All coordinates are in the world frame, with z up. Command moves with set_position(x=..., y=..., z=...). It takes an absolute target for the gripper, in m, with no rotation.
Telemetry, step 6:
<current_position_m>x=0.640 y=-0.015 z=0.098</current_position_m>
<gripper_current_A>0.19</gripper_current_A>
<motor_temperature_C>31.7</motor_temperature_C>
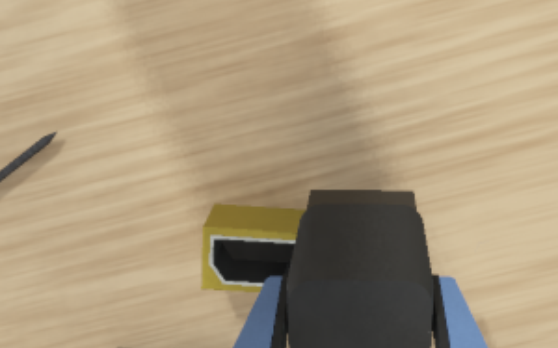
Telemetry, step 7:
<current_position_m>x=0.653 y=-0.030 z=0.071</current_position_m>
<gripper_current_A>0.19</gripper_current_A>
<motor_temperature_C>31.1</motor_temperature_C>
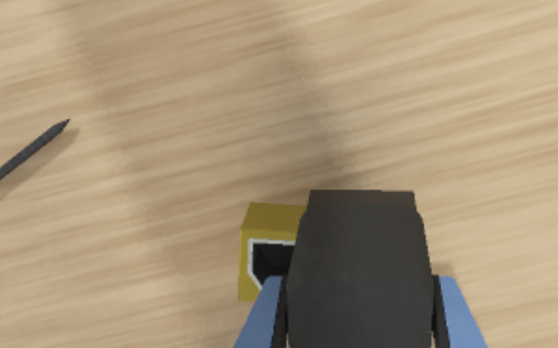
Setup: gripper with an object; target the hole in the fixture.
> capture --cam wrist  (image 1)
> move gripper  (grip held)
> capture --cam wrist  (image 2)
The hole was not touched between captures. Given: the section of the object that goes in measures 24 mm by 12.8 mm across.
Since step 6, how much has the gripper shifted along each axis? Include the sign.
x=0.013 y=-0.015 z=-0.027
